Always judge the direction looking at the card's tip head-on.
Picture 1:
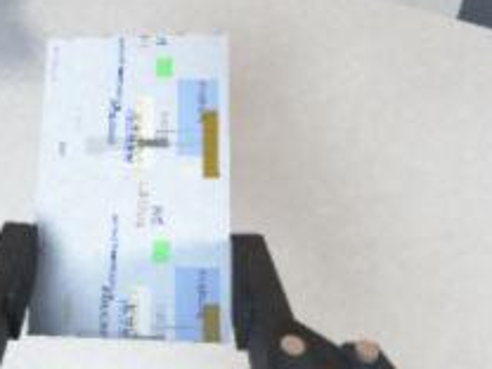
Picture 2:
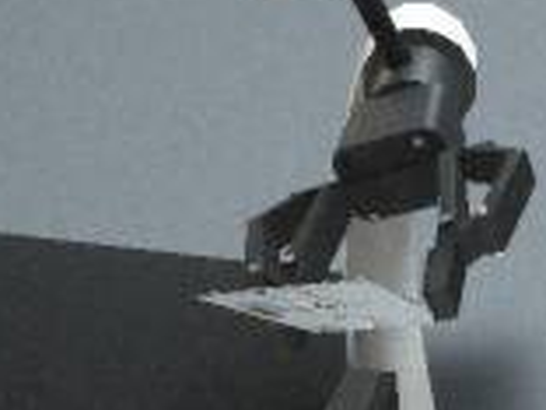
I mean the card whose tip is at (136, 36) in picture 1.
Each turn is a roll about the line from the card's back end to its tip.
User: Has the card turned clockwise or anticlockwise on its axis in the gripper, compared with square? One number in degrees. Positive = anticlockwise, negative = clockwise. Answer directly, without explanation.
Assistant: -8
